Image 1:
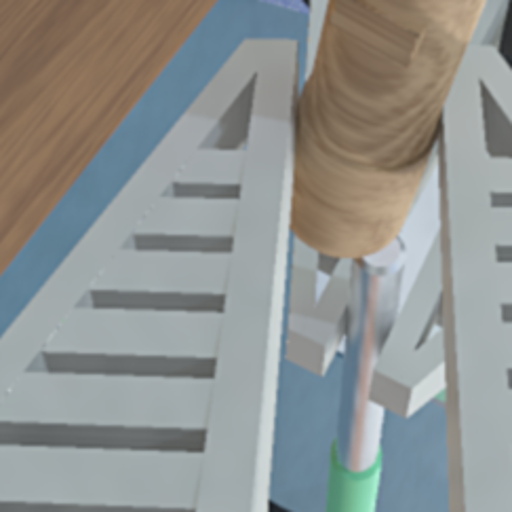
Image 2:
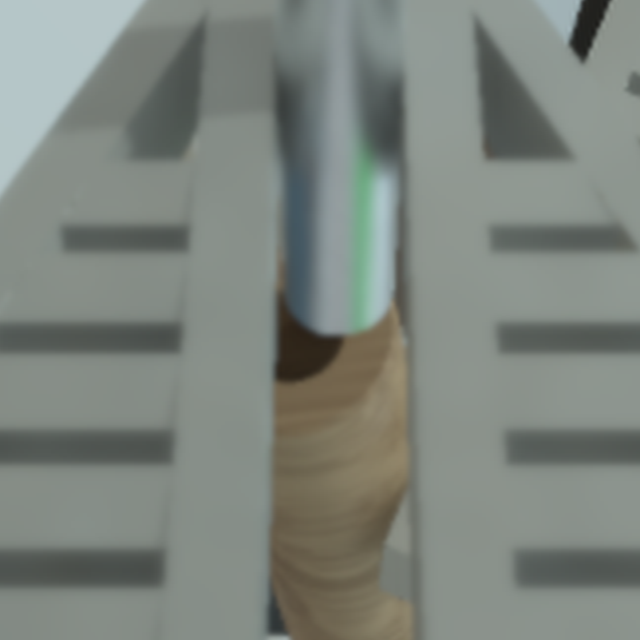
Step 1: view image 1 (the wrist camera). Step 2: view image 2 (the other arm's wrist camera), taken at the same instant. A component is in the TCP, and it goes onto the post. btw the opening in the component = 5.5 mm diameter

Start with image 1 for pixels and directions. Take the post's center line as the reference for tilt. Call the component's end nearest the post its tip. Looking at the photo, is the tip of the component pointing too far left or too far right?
It's pointing too far left.

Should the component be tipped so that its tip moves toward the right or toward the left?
Its tip should move toward the right.

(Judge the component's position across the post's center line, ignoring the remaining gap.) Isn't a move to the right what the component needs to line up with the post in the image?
Yes

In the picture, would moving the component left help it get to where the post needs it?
No

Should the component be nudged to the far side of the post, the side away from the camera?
Yes
